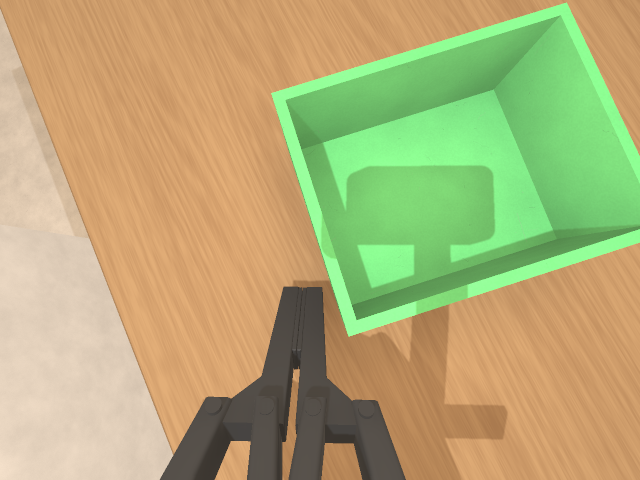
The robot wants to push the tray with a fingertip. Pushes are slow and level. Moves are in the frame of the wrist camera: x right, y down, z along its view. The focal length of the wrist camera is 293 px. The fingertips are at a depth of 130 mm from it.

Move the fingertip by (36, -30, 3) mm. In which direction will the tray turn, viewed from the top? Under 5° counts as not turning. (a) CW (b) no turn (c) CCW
b
